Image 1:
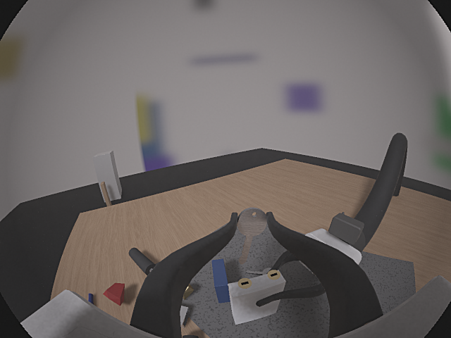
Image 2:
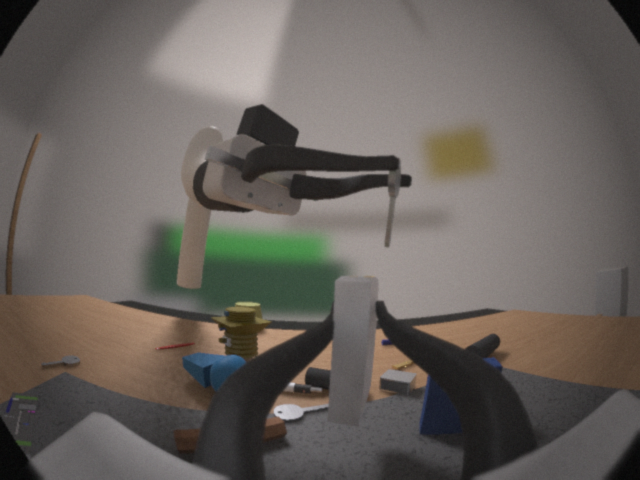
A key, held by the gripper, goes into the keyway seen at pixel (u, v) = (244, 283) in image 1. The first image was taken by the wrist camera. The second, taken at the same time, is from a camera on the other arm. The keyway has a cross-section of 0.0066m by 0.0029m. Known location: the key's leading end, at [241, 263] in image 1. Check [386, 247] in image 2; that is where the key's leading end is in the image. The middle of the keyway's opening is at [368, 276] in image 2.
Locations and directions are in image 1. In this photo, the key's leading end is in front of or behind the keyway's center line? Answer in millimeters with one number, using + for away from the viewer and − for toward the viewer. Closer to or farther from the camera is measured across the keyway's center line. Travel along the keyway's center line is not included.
10.4

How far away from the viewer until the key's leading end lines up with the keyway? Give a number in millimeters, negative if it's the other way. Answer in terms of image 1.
-10.4

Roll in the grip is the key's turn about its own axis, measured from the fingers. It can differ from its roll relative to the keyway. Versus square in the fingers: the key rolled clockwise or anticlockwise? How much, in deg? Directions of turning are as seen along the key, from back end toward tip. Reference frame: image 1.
Unclear from this view: somewhere between 10 deg clockwise and 23 deg anticlockwise. A closer look or another angle would help.

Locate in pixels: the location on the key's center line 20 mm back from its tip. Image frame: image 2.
[391, 213]

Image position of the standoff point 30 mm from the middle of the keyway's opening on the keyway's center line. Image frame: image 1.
[244, 262]

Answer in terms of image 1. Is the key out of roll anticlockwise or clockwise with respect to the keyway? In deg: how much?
Can't tell exactly from this view: somewhere between 19 deg clockwise and 14 deg anticlockwise. I'd look again from closer, or from another side.

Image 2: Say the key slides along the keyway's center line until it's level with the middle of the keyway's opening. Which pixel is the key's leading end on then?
[386, 276]

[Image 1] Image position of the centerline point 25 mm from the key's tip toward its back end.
[247, 239]

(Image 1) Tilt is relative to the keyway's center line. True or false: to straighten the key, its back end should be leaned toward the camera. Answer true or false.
true

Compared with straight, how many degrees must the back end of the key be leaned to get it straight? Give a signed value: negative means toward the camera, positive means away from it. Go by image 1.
-13°

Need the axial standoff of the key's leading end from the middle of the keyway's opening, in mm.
17.3

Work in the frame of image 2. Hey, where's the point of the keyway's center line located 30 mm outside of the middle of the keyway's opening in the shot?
[369, 226]

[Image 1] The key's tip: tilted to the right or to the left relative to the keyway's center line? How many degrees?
14 deg left

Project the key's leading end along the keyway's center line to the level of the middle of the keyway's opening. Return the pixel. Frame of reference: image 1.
[241, 274]
